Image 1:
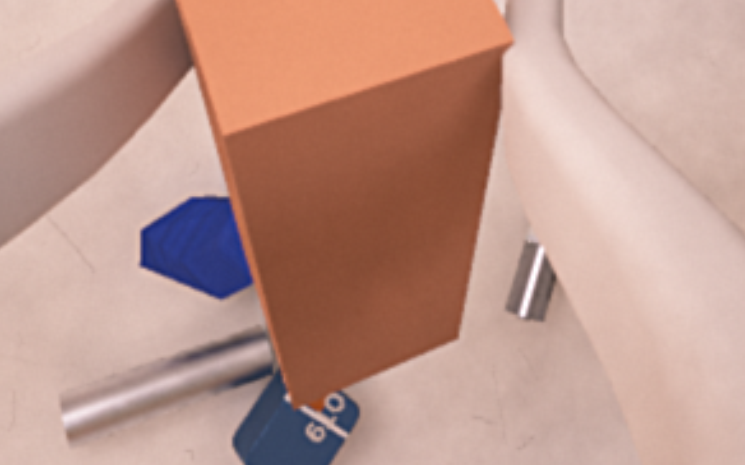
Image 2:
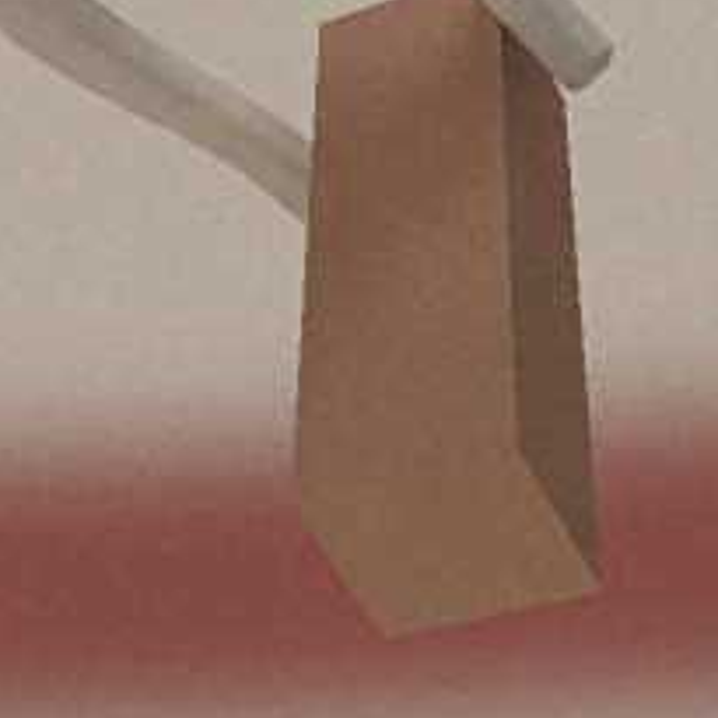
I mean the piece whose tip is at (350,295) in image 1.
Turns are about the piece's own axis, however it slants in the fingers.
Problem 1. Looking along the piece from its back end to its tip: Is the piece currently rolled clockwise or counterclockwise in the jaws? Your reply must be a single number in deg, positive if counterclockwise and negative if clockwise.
26

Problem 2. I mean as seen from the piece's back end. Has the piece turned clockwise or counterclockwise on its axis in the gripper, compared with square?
Counterclockwise

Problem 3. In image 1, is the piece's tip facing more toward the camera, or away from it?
Away

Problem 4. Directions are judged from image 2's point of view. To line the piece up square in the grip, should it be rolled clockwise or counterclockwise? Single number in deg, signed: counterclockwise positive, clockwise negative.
26

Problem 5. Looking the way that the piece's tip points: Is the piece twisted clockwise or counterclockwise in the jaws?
Counterclockwise
